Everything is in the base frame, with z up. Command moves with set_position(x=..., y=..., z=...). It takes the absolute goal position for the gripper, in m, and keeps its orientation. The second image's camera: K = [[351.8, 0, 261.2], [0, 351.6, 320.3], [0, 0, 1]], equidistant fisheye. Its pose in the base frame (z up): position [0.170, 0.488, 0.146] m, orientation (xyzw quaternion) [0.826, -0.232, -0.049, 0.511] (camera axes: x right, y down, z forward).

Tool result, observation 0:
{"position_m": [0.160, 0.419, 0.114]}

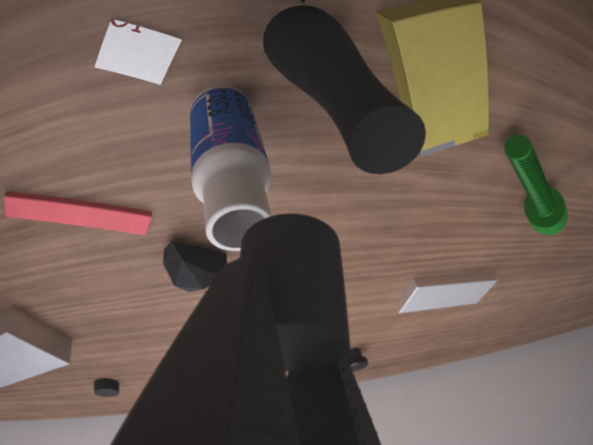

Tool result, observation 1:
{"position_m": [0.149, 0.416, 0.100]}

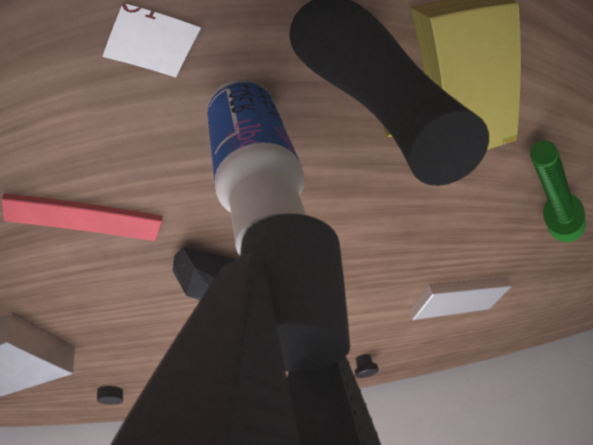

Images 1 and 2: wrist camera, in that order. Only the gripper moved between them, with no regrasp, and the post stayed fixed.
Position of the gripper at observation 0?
[0.160, 0.419, 0.114]
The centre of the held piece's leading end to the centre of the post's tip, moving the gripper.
set_position(x=0.145, y=0.415, z=0.096)
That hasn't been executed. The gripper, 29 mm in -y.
set_position(x=0.149, y=0.387, z=0.100)
